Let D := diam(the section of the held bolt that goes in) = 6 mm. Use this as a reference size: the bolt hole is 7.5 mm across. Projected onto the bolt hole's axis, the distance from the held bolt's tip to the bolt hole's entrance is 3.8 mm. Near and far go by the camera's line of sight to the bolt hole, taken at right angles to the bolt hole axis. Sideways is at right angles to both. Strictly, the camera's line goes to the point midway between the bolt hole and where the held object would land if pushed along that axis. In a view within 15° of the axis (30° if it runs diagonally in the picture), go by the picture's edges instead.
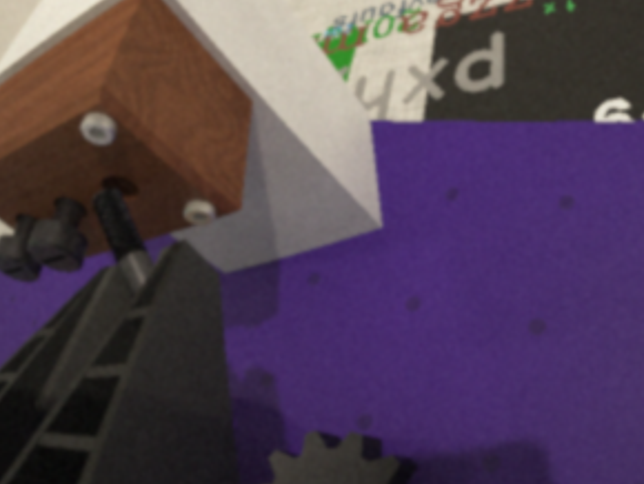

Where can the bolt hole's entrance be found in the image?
(120, 188)
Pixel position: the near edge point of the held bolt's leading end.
(107, 188)
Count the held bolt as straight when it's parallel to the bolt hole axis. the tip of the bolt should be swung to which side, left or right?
right
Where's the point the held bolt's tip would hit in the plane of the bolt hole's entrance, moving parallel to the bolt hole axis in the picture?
(110, 181)
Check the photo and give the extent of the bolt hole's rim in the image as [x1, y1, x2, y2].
[100, 175, 139, 200]
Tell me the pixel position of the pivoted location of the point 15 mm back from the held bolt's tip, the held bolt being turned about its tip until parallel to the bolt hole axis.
(85, 270)
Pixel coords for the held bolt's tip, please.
(105, 197)
